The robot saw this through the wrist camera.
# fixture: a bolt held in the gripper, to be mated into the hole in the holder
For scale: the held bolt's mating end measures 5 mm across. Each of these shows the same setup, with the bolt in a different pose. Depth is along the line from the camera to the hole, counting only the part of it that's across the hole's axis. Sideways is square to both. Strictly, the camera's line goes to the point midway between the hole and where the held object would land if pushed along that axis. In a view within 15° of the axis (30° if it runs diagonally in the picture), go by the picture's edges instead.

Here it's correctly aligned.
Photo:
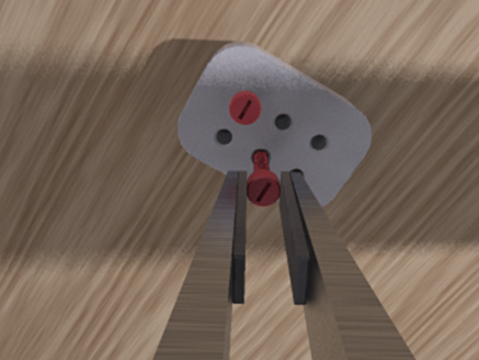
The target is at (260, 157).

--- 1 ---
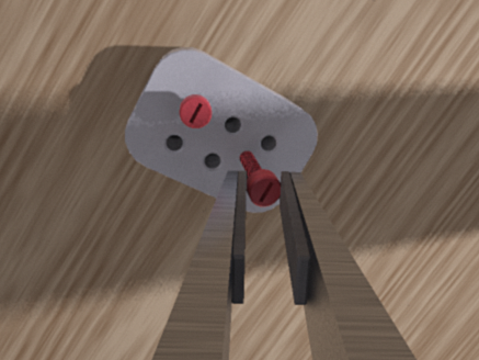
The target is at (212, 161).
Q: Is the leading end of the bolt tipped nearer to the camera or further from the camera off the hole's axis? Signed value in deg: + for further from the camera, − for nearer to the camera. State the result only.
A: -4

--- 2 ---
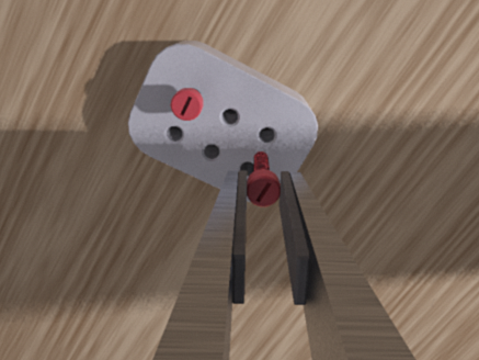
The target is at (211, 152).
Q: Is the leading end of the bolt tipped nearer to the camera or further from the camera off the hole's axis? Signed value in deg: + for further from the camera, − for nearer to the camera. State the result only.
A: 0

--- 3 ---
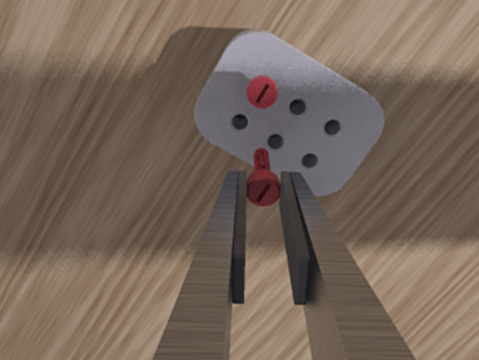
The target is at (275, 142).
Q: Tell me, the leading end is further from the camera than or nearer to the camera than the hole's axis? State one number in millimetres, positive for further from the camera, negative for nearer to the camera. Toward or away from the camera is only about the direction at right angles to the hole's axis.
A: 2
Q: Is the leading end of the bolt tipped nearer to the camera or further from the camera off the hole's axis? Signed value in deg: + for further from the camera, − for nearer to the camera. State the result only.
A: -3

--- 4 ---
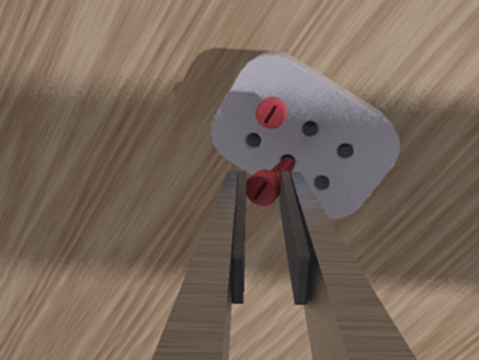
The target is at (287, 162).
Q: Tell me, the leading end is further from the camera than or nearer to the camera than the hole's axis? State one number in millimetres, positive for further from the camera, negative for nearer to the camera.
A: -2
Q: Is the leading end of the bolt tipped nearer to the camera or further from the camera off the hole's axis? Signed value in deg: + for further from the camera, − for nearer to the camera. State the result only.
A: 0

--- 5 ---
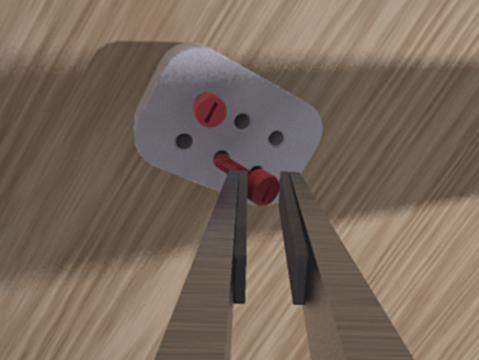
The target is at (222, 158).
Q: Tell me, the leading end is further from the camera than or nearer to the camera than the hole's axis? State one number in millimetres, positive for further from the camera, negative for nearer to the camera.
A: -1
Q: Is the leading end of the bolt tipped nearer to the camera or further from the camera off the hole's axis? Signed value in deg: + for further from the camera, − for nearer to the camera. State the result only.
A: -9

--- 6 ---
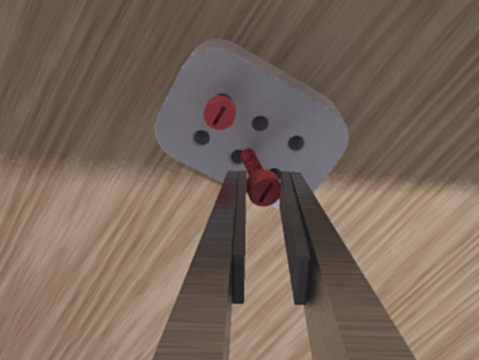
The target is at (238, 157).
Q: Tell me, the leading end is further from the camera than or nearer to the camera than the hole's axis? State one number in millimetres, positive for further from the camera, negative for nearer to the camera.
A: -2
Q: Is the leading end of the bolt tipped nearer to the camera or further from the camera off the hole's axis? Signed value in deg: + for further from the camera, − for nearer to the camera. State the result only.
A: 2

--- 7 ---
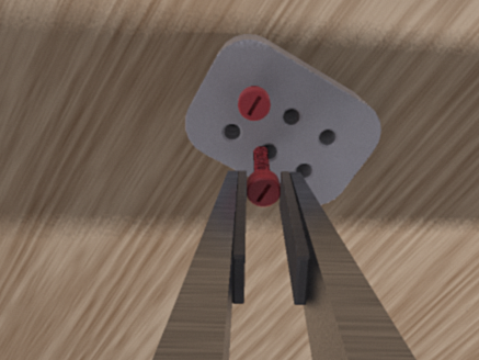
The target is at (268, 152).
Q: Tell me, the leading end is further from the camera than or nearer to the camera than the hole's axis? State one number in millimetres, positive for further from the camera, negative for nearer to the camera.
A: 0
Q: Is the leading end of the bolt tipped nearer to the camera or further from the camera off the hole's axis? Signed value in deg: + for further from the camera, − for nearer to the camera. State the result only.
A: -3
